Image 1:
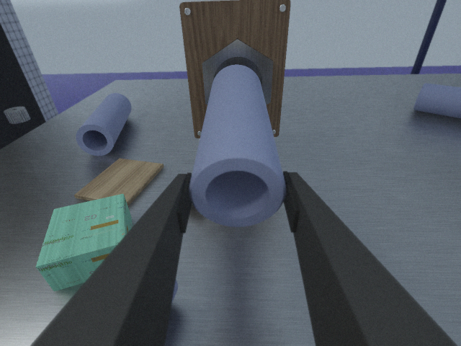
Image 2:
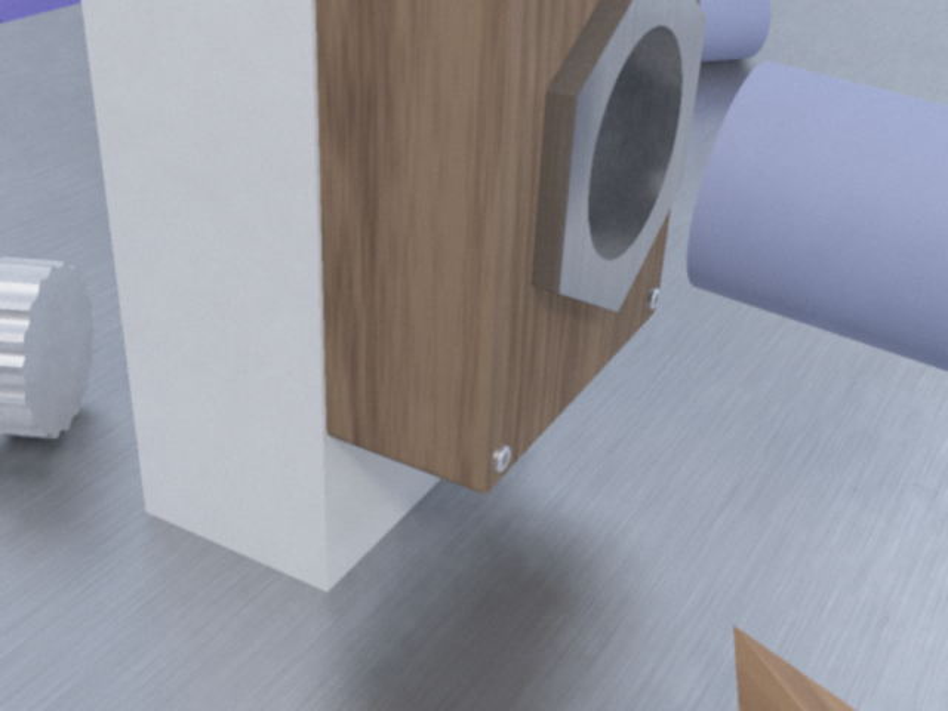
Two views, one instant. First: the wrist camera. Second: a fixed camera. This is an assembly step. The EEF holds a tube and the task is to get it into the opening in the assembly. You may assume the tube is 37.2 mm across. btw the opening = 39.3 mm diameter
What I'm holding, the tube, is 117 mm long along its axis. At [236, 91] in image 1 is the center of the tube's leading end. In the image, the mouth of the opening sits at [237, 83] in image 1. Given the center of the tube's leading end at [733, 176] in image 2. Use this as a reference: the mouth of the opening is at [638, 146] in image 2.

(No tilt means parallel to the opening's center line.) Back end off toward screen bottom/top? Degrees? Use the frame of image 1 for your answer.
Toward screen bottom, 3°

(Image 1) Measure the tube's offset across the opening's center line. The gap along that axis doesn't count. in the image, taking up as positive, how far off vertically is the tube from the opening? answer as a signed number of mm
-1.1 mm

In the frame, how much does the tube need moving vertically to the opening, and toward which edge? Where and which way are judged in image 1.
1.1 mm, toward the top edge
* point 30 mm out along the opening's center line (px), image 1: [238, 94]
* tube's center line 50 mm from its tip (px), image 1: [236, 120]
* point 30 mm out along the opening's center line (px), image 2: [816, 186]
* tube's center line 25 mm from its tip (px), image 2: [888, 222]
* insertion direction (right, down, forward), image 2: [-0.87, -0.28, 0.40]
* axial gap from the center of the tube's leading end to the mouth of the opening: 17.0 mm
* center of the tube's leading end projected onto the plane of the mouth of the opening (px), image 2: [634, 154]
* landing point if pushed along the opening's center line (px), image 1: [236, 85]

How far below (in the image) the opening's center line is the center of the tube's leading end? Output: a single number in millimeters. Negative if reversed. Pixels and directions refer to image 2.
1.4

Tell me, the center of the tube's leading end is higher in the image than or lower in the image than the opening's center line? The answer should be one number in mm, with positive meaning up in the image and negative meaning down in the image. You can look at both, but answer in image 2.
-1.4
